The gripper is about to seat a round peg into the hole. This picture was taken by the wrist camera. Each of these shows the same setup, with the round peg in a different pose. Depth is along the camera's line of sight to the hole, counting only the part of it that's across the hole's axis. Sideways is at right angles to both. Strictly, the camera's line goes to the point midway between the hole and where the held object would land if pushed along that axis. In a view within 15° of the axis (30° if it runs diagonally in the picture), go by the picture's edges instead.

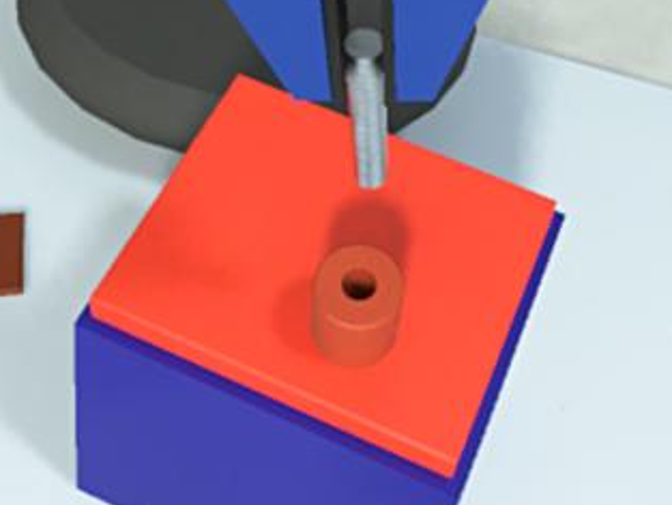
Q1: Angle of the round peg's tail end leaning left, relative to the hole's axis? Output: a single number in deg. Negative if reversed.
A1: 5
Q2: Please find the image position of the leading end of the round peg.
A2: [371, 173]

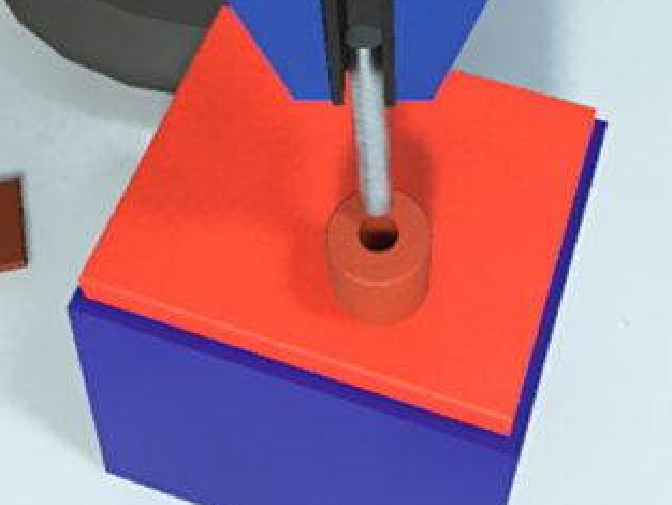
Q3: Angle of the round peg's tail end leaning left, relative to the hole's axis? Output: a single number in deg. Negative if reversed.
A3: 1
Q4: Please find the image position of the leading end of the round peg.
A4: [376, 203]

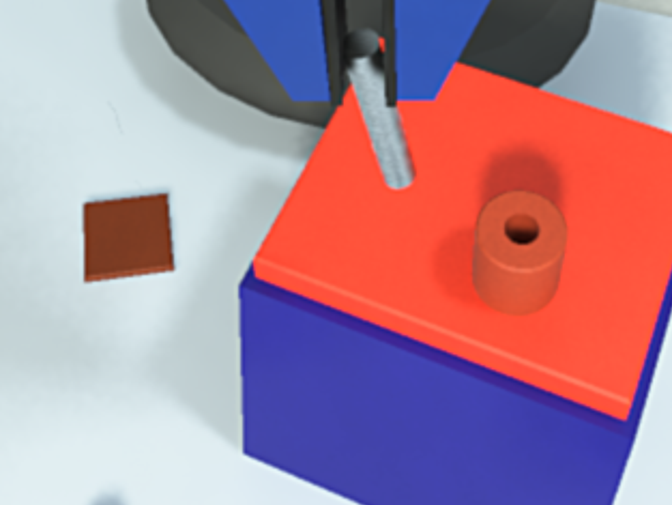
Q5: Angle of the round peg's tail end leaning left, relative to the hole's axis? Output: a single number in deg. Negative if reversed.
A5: 9
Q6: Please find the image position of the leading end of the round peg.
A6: [399, 173]

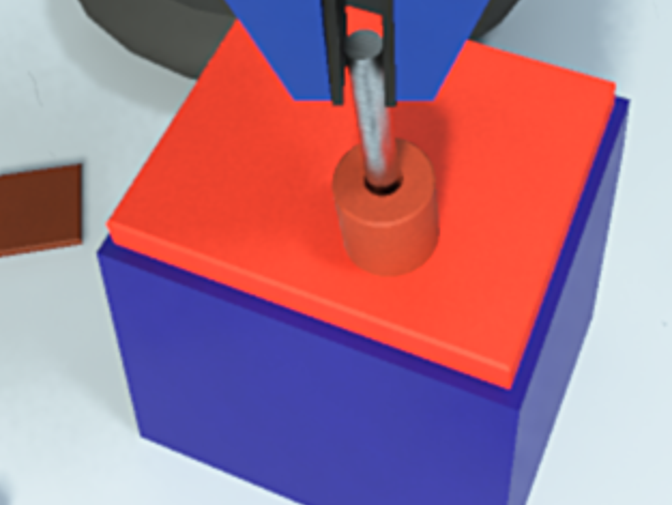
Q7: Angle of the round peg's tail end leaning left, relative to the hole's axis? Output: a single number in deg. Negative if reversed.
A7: 0
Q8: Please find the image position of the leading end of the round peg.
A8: [382, 171]

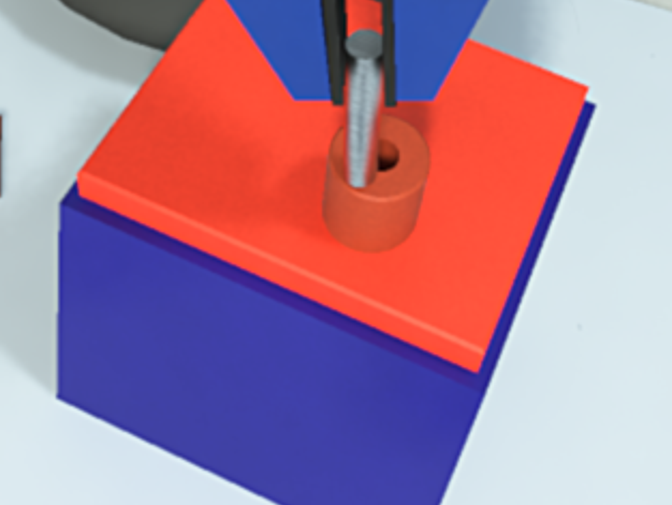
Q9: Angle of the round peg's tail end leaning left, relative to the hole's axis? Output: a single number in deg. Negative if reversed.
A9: 4
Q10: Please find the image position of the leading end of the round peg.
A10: [360, 172]

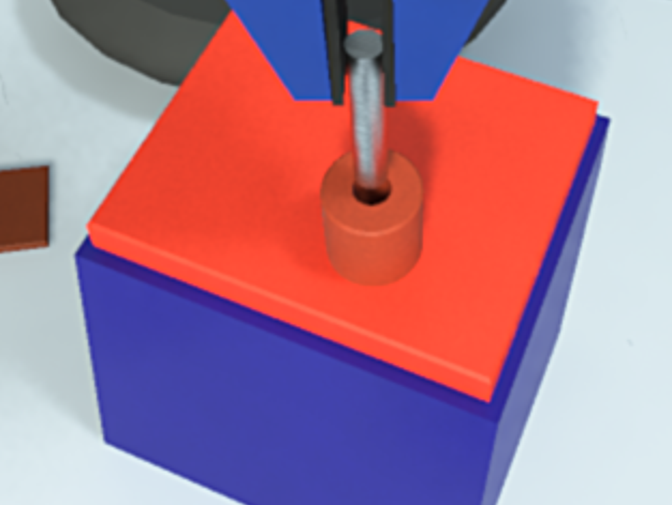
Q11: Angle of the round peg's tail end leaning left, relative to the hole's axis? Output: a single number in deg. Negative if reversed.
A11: 0
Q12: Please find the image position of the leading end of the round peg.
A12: [371, 173]

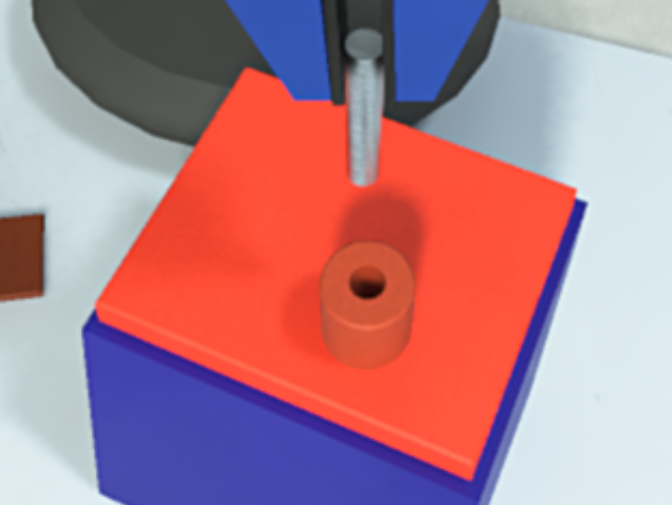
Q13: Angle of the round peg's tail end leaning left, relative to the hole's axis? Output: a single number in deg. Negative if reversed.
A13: 0
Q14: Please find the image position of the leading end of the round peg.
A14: [363, 171]

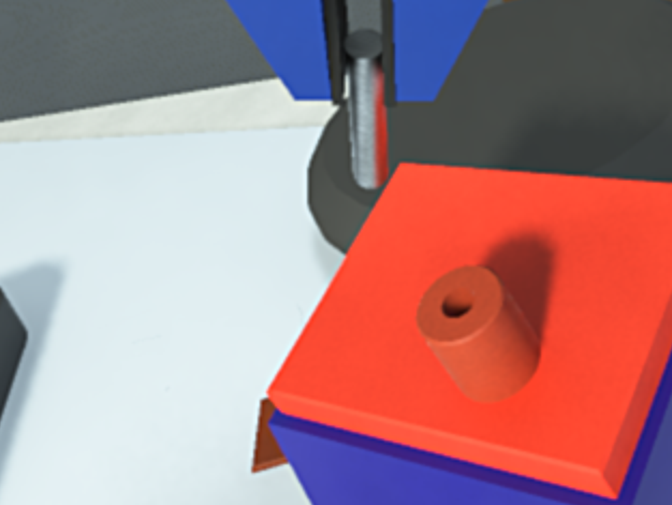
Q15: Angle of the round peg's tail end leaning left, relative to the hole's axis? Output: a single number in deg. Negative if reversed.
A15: -16
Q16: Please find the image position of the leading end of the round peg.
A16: [371, 173]
